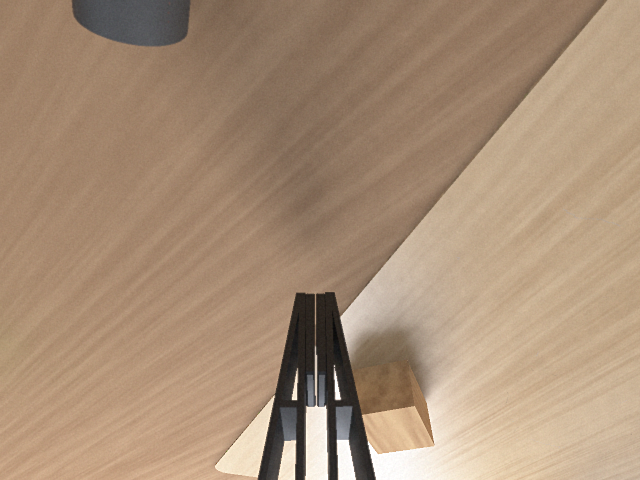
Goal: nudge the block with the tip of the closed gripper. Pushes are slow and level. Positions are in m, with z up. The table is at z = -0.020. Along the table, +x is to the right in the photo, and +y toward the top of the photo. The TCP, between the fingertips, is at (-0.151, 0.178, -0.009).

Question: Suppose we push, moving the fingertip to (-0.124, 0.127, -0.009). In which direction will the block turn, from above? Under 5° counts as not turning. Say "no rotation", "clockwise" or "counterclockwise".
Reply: clockwise
